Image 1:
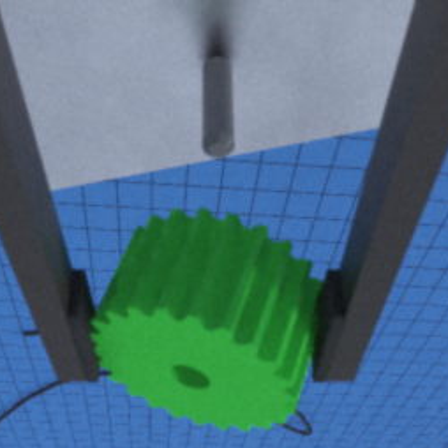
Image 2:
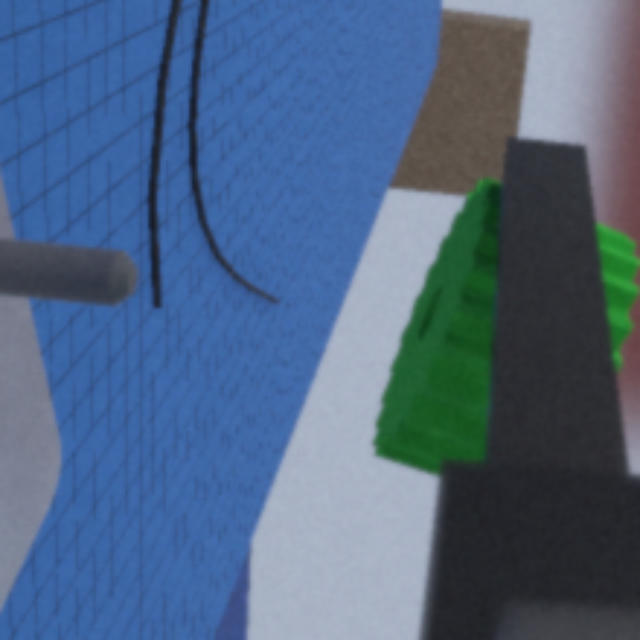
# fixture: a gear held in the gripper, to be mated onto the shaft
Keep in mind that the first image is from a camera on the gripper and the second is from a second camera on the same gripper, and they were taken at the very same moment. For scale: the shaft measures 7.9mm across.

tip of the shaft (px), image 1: (218, 150)
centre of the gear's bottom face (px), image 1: (225, 284)
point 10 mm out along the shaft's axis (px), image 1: (218, 181)
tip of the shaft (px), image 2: (133, 279)
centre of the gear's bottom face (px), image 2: (430, 313)
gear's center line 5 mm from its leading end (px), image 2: (463, 325)
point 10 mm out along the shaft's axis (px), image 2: (207, 287)
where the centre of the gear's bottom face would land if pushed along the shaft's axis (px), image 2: (126, 282)
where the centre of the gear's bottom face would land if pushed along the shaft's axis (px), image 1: (222, 140)
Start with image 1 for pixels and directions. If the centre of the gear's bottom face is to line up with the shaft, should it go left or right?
left
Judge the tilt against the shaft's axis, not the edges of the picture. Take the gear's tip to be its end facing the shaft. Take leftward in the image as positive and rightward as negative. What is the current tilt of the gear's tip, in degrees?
-18°
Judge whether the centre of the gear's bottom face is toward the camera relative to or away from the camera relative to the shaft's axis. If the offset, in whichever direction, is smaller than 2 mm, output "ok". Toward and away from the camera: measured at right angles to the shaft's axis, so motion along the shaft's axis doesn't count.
toward
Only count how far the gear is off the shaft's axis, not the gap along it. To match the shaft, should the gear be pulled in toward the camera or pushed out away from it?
Pushed out
